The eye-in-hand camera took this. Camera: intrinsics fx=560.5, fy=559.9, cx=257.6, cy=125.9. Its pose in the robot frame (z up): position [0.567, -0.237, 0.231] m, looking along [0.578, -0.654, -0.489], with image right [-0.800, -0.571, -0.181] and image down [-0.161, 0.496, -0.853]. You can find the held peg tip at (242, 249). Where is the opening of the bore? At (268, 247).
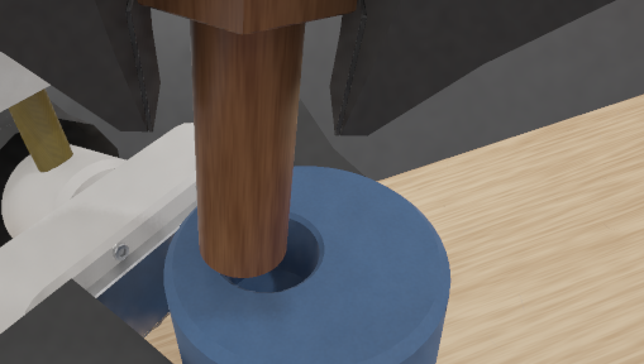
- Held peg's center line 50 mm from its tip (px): (247, 44)
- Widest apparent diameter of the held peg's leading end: 68 px
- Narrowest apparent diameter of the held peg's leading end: 51 px
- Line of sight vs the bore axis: 43.2 degrees
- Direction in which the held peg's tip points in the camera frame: [-0.03, 0.82, 0.57]
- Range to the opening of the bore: 13.5 cm
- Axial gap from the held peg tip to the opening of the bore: 6.0 mm
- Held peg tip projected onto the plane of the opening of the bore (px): (245, 268)
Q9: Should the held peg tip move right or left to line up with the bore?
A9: Right
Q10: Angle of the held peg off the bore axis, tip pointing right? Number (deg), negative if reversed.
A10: -5.5
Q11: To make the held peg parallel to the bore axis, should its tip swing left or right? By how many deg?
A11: Right, 5.5 degrees
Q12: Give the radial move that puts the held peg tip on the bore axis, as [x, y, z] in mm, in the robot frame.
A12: [-1.0, -7.9, -0.1]
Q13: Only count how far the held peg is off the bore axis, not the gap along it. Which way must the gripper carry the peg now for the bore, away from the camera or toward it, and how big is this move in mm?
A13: Away from the camera, 5.4 mm.
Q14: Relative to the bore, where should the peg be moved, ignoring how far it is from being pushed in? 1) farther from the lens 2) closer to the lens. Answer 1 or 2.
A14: 1
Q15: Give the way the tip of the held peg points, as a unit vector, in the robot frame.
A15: [0.22, 0.05, -0.97]
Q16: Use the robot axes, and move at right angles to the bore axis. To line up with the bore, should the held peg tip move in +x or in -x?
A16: -x
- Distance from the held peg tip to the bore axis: 7.9 mm
